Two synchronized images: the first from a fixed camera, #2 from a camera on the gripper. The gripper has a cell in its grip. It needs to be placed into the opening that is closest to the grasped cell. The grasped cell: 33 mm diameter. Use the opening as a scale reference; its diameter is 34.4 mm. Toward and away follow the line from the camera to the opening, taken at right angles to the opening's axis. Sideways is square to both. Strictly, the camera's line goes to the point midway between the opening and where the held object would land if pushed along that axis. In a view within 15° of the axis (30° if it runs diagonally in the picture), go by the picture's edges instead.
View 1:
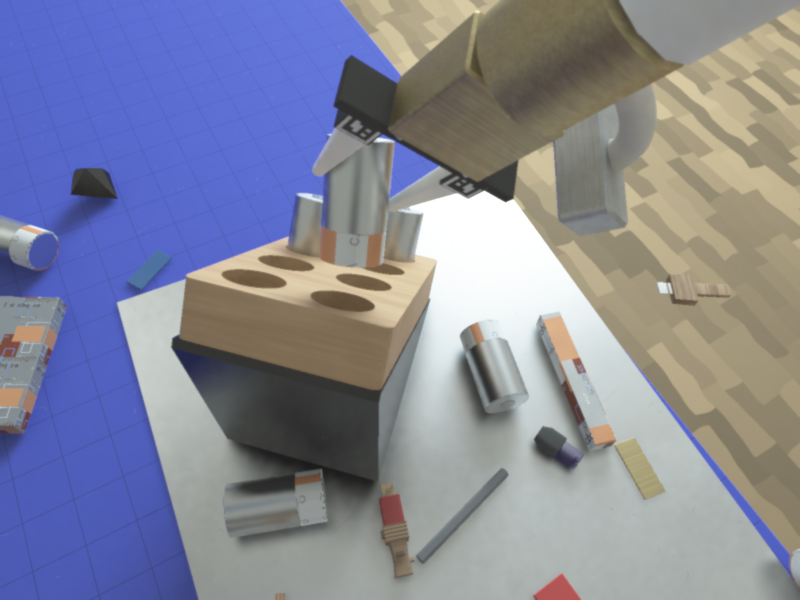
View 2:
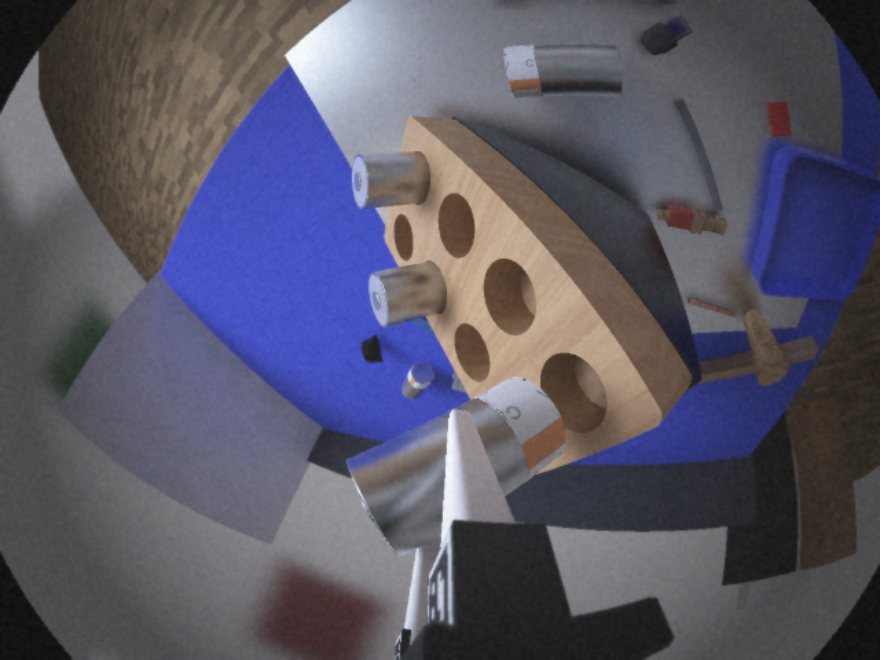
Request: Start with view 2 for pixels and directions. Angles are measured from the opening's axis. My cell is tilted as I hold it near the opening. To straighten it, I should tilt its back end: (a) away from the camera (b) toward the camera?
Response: b

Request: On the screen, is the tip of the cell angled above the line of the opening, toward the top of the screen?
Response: Yes
